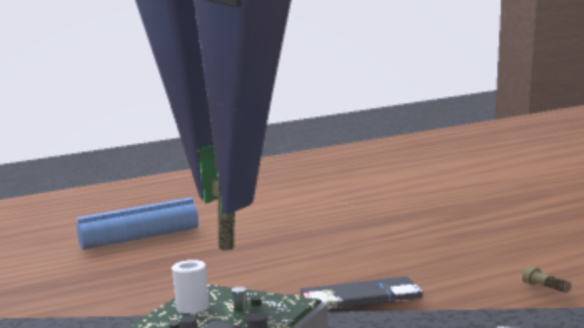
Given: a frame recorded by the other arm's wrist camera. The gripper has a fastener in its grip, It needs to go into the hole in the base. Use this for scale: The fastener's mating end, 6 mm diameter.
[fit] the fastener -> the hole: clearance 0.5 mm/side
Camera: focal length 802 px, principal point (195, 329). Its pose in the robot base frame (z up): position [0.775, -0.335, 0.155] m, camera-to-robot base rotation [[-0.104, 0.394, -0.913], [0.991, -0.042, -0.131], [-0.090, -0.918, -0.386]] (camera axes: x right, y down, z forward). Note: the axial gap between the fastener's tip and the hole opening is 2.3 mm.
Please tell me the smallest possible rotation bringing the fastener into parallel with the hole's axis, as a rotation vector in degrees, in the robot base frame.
[5, -8, 0]
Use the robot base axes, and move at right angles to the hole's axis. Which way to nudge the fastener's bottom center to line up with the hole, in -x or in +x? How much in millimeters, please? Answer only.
+x, 10.7 mm
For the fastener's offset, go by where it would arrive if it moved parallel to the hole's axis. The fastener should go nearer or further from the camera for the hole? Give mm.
Nearer, 9.2 mm.
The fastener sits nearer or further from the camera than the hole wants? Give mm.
Further, 9.2 mm.
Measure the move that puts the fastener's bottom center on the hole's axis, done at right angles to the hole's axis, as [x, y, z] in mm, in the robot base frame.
[10.7, -12.2, 0.0]
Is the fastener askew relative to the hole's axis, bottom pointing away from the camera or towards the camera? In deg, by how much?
away, 8.4 degrees
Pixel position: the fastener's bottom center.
(226, 247)
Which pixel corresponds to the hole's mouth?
(188, 265)
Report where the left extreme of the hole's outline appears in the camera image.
(178, 266)
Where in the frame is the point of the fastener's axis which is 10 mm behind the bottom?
(226, 221)
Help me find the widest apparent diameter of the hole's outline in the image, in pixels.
20 px
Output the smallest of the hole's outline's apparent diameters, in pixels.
6 px
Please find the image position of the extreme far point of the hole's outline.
(188, 262)
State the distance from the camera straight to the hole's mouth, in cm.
27.4 cm
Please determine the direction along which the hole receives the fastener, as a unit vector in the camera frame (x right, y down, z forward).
[0.09, 0.92, 0.39]
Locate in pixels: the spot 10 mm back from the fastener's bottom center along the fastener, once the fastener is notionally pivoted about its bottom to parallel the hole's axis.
(223, 219)
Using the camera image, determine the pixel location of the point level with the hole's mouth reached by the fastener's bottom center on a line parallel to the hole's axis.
(226, 253)
